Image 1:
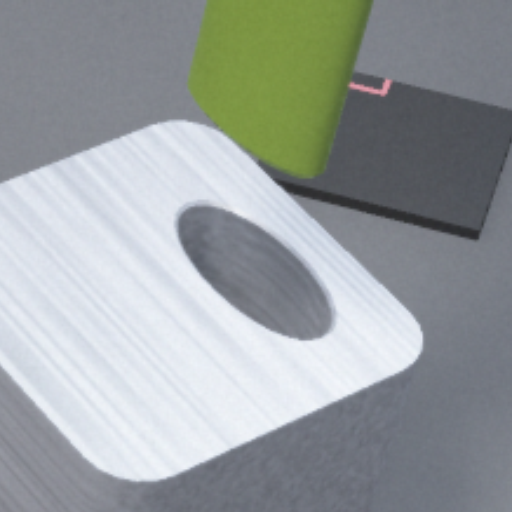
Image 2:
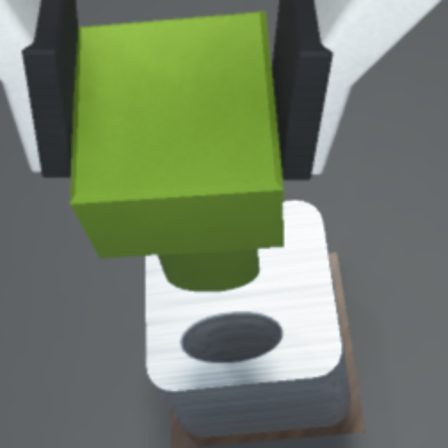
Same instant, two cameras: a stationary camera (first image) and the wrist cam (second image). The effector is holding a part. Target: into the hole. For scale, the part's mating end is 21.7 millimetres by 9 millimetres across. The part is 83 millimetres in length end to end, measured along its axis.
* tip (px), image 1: (252, 132)
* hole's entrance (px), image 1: (254, 268)
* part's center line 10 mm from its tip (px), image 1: (274, 52)
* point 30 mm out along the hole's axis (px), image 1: (305, 65)
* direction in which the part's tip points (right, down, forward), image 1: [-0.17, 0.76, 0.63]
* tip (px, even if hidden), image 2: (212, 274)
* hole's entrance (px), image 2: (231, 337)
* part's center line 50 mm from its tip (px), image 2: (192, 187)
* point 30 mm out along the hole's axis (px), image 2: (208, 284)
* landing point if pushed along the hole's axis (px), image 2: (229, 315)
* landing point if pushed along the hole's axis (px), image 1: (216, 284)
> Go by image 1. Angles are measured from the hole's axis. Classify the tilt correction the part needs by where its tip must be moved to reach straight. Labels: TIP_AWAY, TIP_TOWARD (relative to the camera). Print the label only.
TIP_AWAY
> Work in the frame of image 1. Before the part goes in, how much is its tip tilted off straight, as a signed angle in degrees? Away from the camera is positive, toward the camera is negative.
-10°
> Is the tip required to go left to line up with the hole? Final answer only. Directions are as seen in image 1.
no
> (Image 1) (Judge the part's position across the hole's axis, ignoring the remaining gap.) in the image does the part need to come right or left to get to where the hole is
right
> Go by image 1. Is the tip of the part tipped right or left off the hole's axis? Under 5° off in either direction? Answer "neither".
neither
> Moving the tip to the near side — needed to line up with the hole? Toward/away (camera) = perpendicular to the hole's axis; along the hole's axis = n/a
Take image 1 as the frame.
no
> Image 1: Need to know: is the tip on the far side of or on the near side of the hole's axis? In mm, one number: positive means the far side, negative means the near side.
-4.1
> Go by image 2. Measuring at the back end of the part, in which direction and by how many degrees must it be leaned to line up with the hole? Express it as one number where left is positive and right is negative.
+3°
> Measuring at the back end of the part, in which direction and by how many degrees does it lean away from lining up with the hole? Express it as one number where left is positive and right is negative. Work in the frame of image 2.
-3°
